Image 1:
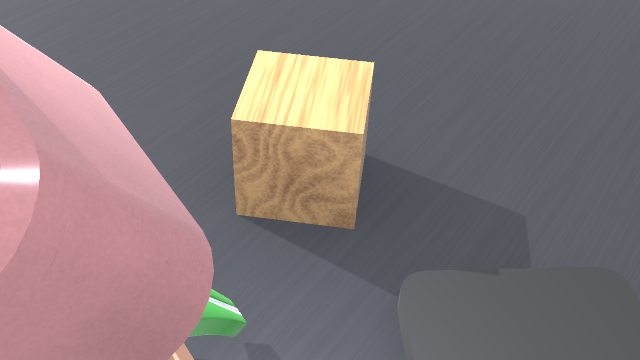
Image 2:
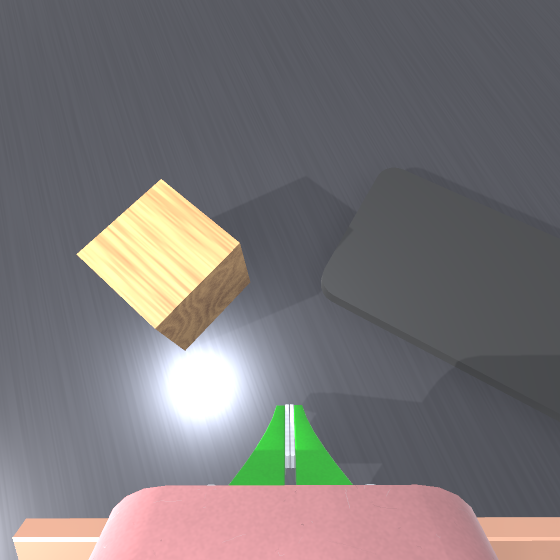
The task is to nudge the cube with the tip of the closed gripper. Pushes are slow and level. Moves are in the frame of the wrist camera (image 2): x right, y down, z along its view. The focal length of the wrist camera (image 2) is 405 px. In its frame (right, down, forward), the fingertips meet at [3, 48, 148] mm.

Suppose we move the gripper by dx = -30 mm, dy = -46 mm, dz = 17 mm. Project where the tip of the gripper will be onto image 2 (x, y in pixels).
[215, 284]

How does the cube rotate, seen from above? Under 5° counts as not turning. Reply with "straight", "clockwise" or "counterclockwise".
counterclockwise

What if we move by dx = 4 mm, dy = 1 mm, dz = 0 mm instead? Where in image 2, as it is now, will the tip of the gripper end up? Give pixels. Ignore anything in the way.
[301, 414]
